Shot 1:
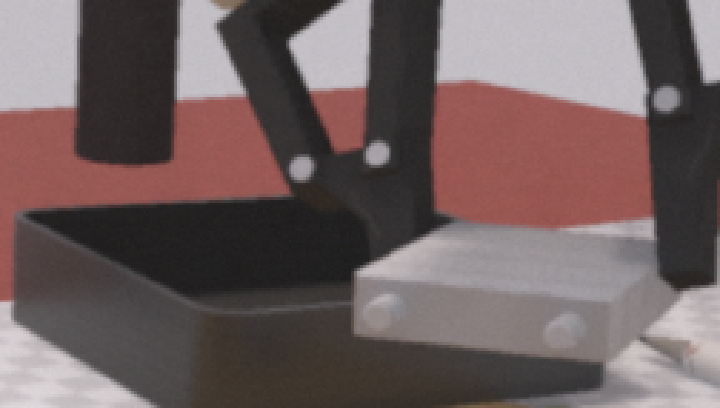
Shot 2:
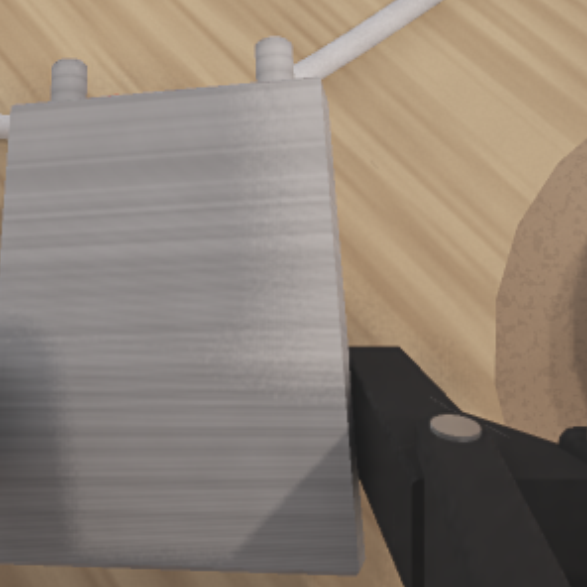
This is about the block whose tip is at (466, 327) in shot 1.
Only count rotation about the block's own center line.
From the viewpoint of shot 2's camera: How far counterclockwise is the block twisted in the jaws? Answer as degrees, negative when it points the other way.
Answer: 15

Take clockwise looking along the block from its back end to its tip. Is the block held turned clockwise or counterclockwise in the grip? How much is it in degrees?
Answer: 15 degrees counterclockwise

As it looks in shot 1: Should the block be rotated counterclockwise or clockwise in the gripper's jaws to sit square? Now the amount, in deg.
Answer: 15 degrees counterclockwise
